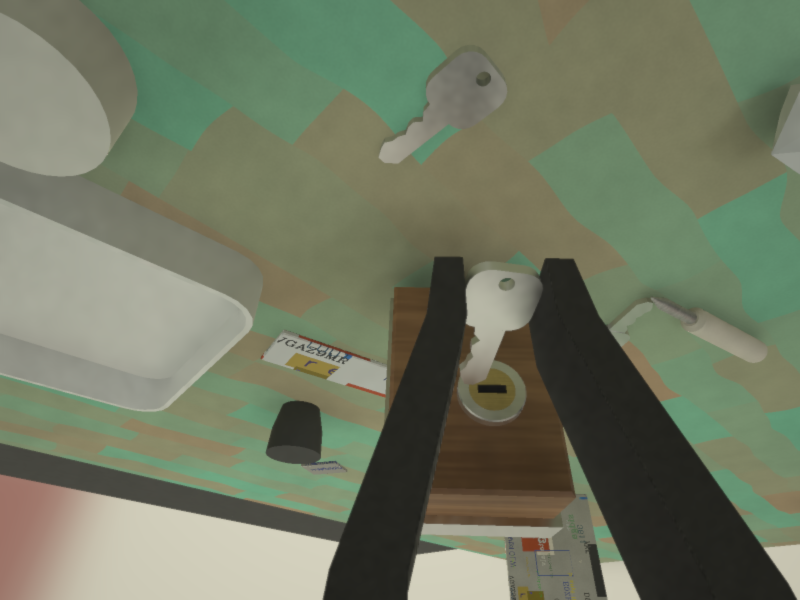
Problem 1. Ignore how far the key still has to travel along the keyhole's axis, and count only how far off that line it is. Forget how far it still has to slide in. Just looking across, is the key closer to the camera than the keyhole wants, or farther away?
closer

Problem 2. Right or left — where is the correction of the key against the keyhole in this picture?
Right

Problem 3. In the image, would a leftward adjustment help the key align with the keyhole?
No

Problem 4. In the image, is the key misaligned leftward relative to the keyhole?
Yes

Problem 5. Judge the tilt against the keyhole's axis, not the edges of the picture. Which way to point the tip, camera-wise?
Away from the camera.

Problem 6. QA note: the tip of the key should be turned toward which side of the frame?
Right

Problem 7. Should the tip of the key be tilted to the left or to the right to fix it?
The tip should be tilted to the right.
